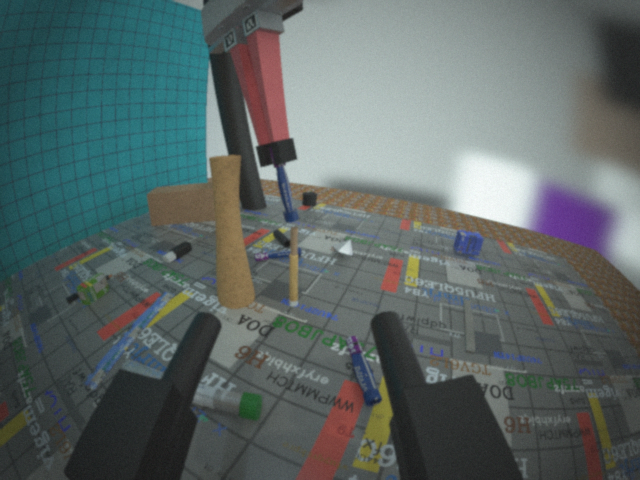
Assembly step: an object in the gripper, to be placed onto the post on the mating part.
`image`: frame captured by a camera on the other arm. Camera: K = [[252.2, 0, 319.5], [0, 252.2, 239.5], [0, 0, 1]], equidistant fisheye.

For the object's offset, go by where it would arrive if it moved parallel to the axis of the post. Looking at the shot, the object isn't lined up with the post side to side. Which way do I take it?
Right
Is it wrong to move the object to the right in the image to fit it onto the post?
No
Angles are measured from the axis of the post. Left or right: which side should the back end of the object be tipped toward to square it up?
Right
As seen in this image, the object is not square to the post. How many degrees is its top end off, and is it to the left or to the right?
14 degrees, to the left
